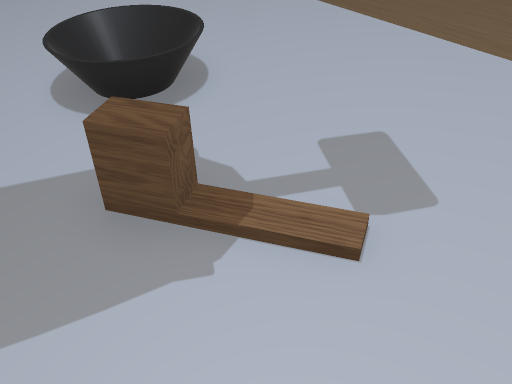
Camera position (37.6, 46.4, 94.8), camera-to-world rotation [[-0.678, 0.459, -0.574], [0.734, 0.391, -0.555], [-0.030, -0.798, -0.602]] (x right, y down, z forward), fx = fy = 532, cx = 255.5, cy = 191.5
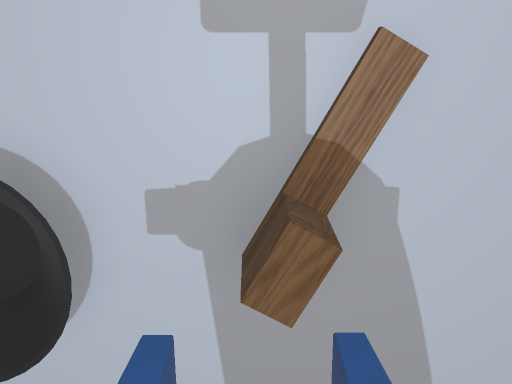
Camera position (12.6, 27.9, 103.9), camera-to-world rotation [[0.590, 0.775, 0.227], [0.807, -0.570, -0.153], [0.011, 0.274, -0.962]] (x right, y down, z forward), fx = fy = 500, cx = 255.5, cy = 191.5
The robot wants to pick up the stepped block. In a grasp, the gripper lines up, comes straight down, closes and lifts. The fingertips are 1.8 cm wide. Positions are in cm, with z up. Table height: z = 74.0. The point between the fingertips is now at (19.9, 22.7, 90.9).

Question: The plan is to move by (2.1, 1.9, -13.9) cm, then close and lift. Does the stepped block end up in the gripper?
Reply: Yes.
